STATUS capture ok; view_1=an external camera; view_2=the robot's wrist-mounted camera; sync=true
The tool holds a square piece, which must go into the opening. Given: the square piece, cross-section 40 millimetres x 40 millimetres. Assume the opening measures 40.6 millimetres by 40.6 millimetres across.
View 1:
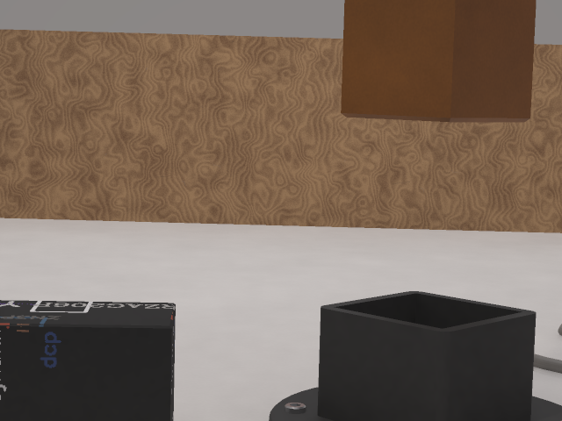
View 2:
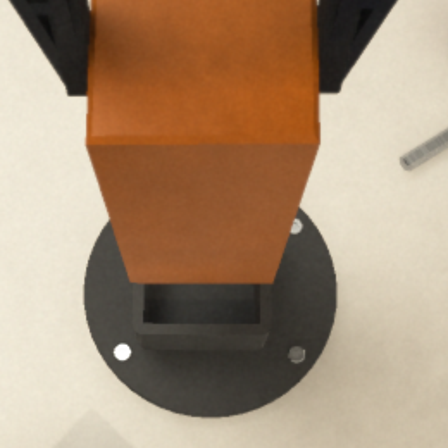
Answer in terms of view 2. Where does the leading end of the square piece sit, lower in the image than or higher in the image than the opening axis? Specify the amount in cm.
0.00 cm

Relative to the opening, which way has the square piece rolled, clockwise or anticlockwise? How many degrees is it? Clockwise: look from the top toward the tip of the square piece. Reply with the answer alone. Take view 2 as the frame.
0°

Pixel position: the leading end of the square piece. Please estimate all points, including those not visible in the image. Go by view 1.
[435, 119]

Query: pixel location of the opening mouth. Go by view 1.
[428, 309]

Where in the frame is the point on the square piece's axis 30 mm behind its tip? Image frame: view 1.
[439, 18]

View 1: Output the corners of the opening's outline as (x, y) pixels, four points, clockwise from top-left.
[333, 307], [416, 293], [522, 311], [442, 328]

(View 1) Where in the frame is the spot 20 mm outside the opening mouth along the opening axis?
[431, 244]

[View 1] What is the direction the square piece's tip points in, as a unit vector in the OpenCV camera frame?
[-0.03, 0.99, 0.10]

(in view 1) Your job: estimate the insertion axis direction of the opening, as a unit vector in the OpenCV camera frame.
[-0.03, 0.99, 0.10]

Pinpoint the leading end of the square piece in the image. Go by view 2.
[201, 216]

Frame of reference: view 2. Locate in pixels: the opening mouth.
[201, 267]

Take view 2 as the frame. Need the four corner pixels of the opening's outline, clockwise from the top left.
[145, 212], [259, 212], [260, 324], [143, 323]

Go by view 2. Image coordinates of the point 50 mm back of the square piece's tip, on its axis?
[201, 150]

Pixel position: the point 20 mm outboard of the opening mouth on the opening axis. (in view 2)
[201, 251]

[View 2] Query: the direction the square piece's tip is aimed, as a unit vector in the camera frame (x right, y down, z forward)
[0.07, 0.23, 0.97]

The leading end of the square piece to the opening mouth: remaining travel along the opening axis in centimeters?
5.74 cm

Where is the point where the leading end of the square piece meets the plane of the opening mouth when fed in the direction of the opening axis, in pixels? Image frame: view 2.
[201, 267]

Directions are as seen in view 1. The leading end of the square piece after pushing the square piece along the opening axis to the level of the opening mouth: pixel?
[427, 309]
